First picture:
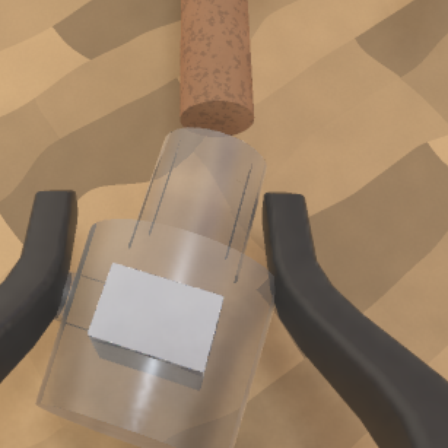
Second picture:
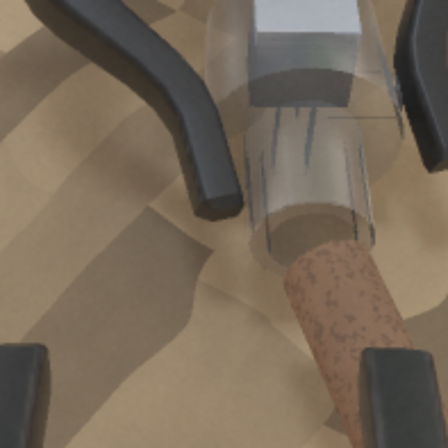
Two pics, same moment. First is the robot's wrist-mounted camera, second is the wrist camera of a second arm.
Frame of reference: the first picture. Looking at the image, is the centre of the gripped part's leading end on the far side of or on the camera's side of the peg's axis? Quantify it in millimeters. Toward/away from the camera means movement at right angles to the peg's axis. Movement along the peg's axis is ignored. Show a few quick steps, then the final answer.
The first picture: leading end at (215, 154), peg at (217, 119)
The second picture: leading end at (312, 242), peg at (326, 269)
Let g be the gap along the axis, d the offset away from the first picture's camera, and s the offset to the right in the first picture
s ≈ -0.6 mm
In the first picture it looks 7.3 mm out along the axis: 0.87 g + 0.49 d = 7.3
In the second picture it looks 5.3 mm out along the axis: 0.85 g - 0.47 d + 0.21 s = 5.3
Solving: g = 7.4 mm, d = 1.8 mm
Answer: 1.8 mm to the far side
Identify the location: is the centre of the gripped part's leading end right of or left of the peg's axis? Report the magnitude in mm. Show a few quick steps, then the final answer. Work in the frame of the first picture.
Leading end at (215, 154), peg at (217, 119)
Gap along the axis ≈ 7.4 mm
Pushed straight on, it lands at (214, 124)
Its miss has a component of 2.7 px left
Scale that way ≈ 4.67 px/mm
Offset = 2.7 / 4.67 = 0.6 mm
Answer: 0.6 mm left
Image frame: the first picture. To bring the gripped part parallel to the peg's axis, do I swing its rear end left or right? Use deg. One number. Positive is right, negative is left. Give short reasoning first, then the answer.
Leading end at (215, 154)
50 mm back along its center line: (140, 399)
If it were straight, that would be at (221, 412)
The difference has a component of 80.2 px left
At about 5.7 px/mm, that's 80.2 / 5.7 = 14.1 mm
Its rear end leans asin(14.1 / 50) = 16° that way, so its leading end points right
Answer: +16
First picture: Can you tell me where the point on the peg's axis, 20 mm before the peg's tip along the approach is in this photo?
(219, 207)
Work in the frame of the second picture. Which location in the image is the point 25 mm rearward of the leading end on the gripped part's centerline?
(301, 138)
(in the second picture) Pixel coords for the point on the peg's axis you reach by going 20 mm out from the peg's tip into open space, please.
(286, 183)
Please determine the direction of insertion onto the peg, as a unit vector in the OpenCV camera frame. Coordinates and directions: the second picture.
[0.30, 0.74, -0.61]
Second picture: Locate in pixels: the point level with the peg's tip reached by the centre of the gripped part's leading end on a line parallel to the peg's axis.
(327, 275)
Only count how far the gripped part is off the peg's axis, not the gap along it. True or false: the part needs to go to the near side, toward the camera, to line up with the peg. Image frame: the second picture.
True
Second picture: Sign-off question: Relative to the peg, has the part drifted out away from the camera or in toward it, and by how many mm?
Out away from the camera, 1.9 mm
